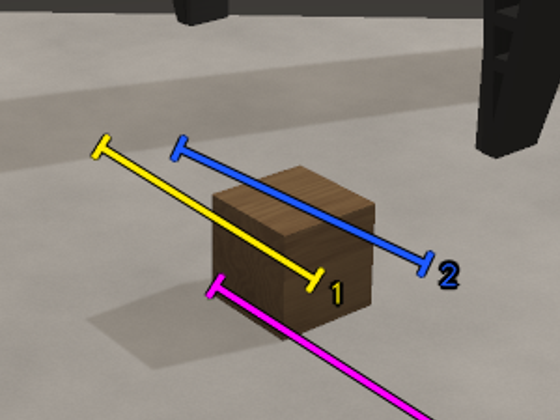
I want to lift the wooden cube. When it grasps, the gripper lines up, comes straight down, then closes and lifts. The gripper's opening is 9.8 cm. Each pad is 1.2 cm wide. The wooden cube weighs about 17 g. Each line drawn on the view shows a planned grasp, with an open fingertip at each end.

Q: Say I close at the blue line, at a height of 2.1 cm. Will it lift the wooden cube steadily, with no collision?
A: Yes.
